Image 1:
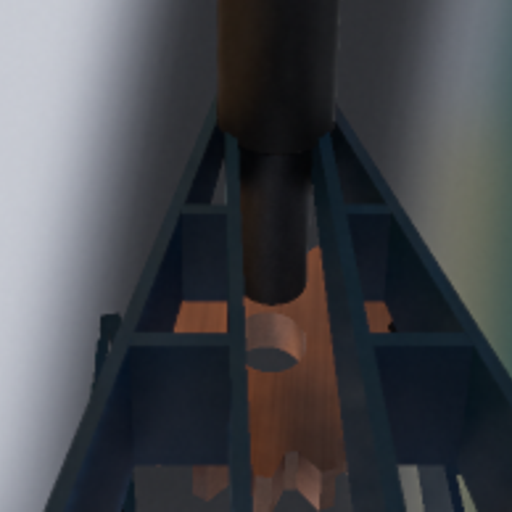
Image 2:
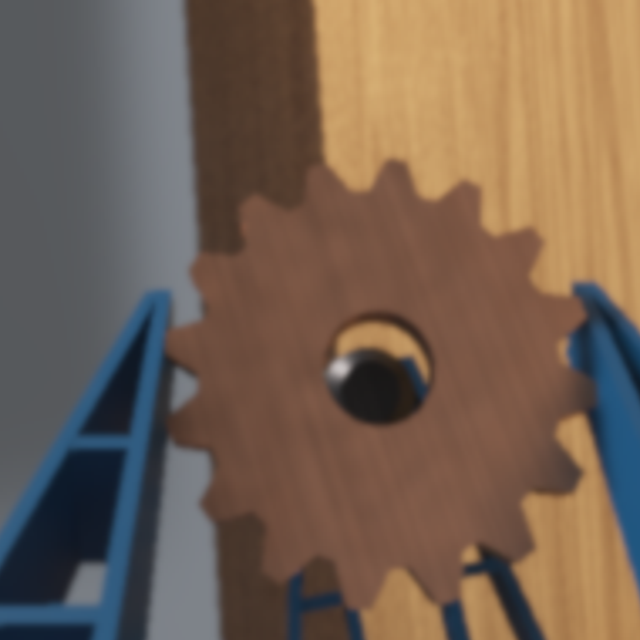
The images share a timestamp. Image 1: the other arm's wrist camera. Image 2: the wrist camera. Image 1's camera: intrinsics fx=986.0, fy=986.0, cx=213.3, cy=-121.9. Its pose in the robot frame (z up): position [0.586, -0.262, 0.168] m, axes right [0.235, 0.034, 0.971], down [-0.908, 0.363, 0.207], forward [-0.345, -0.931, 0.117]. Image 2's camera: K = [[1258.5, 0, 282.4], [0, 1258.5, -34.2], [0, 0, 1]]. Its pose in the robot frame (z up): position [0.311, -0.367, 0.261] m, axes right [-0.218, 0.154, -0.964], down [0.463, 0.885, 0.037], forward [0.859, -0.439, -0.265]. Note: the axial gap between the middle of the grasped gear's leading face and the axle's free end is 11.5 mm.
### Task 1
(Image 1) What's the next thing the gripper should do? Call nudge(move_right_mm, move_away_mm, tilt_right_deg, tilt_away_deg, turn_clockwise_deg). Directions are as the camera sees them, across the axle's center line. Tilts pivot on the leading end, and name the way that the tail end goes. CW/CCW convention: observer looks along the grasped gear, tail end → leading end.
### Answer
nudge(0.0, 0.0, 0, 0, 0)
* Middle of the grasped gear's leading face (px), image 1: x=268, y=341
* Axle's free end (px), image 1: x=270, y=287
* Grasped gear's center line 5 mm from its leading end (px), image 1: x=268, y=363
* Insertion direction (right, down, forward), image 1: [0.00, -0.93, -0.36]
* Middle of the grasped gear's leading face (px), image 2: x=375, y=377
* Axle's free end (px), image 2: x=370, y=391
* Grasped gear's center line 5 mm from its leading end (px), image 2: x=377, y=371
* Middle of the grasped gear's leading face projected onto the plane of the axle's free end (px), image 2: x=370, y=391
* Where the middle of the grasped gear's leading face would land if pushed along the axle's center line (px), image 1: x=270, y=287
